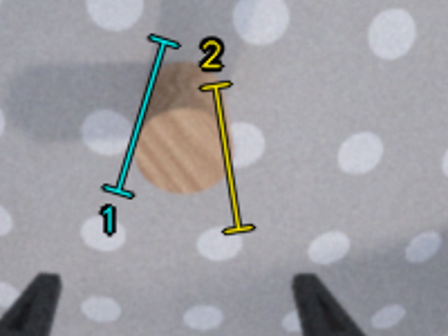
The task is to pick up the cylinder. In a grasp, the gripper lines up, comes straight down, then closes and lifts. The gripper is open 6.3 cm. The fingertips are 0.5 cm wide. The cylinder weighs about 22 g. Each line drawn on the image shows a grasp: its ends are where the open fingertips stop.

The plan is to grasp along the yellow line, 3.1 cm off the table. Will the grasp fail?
Yes
